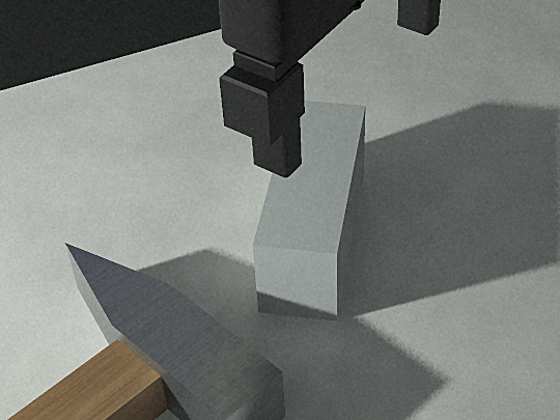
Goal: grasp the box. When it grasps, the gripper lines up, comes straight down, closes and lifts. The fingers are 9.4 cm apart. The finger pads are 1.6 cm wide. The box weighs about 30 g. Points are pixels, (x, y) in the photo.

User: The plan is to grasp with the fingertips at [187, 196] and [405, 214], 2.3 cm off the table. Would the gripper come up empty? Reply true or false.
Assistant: false
